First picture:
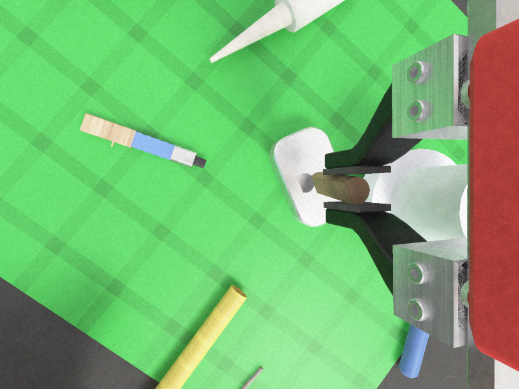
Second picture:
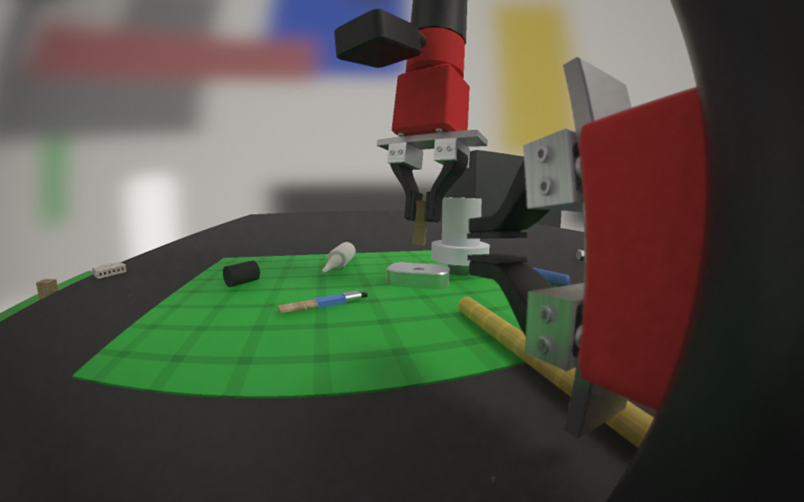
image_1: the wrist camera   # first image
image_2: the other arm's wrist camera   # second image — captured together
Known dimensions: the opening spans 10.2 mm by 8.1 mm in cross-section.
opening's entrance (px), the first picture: (305, 182)
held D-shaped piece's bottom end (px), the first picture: (319, 182)
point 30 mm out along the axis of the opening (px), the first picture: (327, 182)
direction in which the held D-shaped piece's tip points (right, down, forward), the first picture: [-0.17, -0.12, 0.98]
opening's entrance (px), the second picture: (418, 269)
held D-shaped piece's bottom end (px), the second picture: (418, 244)
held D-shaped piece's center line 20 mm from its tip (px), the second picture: (421, 219)
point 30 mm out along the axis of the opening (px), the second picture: (419, 231)
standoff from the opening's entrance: 20.0 mm
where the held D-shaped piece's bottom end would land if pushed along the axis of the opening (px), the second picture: (418, 269)
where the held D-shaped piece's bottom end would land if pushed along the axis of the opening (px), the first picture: (305, 182)
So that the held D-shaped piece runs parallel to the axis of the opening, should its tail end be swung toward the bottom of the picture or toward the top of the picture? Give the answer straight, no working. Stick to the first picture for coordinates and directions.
up
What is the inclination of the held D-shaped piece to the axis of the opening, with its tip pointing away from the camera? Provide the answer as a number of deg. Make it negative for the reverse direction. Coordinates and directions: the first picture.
-1
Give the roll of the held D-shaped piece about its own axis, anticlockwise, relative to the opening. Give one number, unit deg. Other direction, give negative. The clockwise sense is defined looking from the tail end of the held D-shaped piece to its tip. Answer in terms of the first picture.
-1
